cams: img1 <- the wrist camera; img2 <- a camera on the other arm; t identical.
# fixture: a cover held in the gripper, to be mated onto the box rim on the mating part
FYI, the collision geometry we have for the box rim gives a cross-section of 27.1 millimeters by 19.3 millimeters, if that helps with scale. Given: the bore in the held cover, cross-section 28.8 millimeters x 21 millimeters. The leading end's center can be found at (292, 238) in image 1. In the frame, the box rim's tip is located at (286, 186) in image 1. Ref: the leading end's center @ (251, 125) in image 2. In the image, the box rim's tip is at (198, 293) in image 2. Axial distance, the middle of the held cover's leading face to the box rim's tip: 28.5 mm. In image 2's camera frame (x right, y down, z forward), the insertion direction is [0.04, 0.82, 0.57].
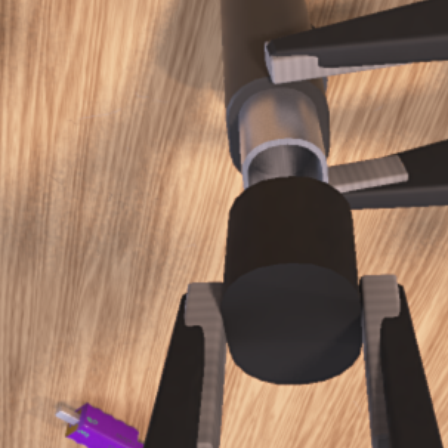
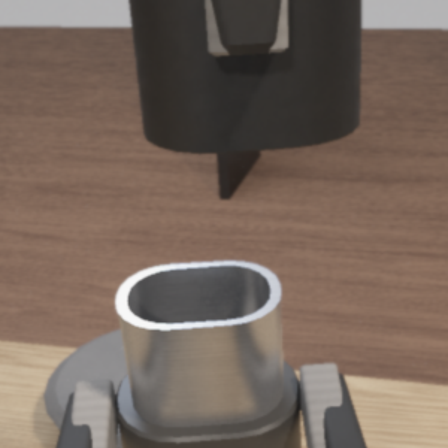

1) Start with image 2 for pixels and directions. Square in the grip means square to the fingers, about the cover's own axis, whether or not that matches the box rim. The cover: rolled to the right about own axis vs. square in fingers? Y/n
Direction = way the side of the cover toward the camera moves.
Yes

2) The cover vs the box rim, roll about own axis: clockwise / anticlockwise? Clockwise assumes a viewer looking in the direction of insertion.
Anticlockwise
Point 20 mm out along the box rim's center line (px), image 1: (293, 246)

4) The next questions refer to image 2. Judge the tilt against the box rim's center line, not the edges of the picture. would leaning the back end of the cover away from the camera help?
no

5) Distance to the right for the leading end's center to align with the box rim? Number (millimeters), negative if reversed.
-10
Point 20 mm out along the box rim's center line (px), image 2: (188, 183)
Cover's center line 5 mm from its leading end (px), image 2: (249, 91)
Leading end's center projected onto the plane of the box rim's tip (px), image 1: (281, 152)
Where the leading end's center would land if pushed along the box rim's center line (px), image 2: (258, 287)
